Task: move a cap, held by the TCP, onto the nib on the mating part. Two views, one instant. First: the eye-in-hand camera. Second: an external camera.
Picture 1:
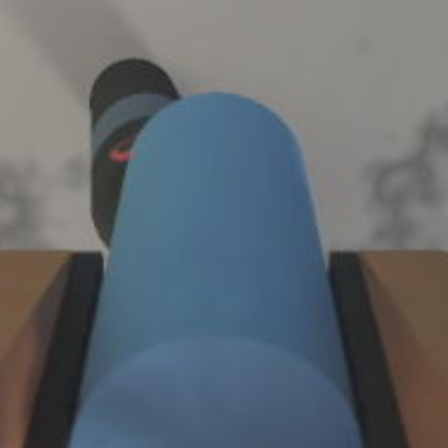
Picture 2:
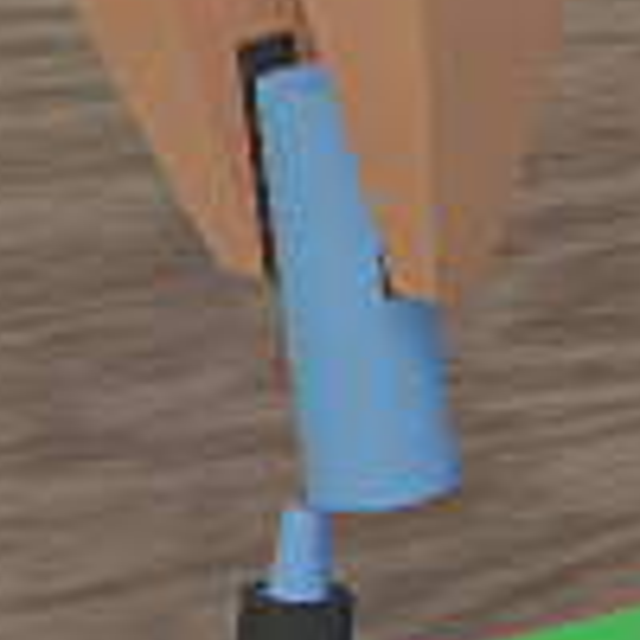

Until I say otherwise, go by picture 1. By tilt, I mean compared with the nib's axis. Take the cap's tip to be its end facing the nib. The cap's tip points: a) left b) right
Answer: b
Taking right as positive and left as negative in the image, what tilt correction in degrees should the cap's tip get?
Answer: -6°
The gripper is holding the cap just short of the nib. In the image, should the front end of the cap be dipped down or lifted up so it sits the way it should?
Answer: down
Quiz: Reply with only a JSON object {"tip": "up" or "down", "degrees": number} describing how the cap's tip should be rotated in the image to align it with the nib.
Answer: {"tip": "down", "degrees": 9}
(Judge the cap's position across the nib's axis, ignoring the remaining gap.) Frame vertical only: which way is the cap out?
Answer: Toward the top
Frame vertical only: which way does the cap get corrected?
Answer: Toward the bottom
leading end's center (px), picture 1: (216, 176)
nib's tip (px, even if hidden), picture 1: (177, 259)
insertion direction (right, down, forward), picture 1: [-0.11, -0.30, 0.95]
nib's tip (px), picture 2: (303, 506)
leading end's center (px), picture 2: (381, 488)
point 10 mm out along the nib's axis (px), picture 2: (309, 427)
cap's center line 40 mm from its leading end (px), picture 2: (343, 178)
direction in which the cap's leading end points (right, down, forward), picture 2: [0.09, 0.97, 0.21]
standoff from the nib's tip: 1.8 mm
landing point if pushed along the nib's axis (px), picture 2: (380, 502)
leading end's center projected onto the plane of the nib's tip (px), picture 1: (214, 173)
